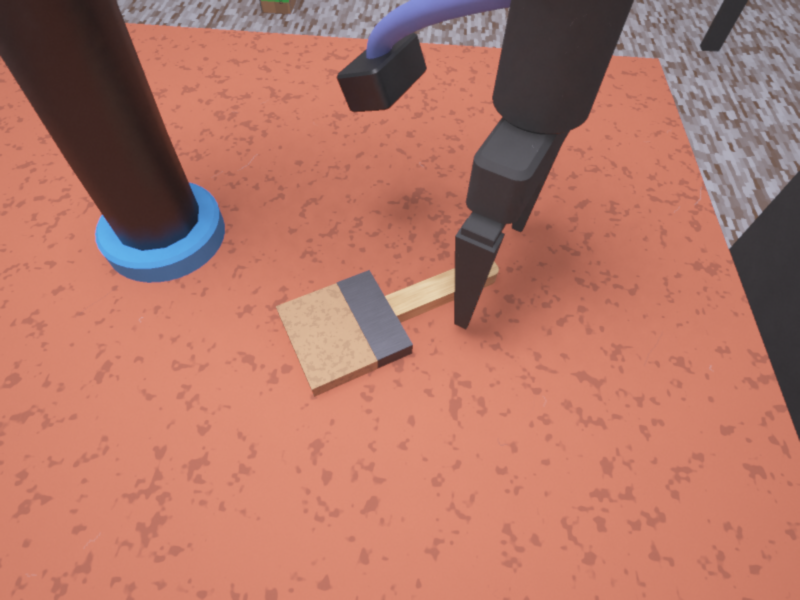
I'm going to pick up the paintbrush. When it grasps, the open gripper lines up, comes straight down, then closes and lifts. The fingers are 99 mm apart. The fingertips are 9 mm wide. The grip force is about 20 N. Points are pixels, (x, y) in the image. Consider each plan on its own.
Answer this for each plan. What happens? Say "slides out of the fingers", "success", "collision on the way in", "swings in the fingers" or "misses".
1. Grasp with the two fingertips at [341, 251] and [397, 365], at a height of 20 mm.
misses
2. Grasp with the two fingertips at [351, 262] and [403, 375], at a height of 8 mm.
success
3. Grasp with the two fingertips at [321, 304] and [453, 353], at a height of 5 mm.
collision on the way in
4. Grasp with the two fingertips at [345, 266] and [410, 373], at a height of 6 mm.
success
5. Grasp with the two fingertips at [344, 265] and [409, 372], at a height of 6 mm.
success
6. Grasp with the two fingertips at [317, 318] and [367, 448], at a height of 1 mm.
collision on the way in
